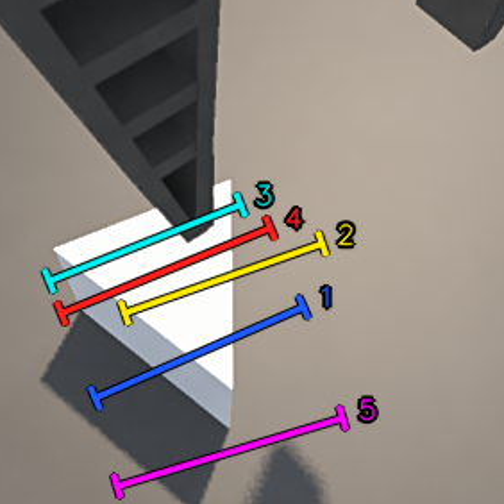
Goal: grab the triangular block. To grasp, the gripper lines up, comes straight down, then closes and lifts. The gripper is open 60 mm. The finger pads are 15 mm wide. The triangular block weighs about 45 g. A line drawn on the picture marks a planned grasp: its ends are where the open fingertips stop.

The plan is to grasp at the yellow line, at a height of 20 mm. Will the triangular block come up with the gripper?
No
